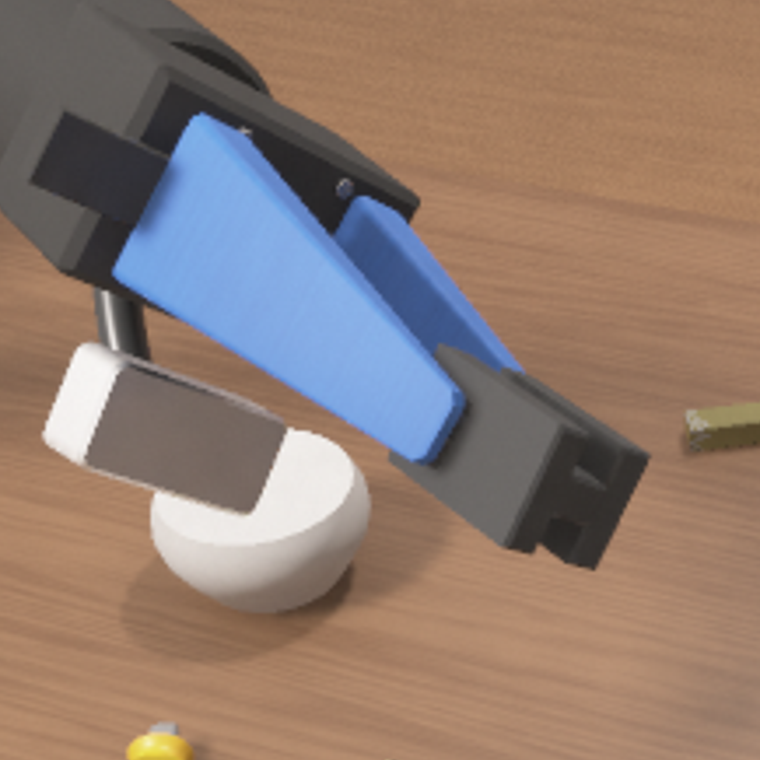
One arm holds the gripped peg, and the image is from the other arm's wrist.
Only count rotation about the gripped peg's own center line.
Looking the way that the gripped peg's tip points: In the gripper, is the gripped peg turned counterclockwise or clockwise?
Clockwise
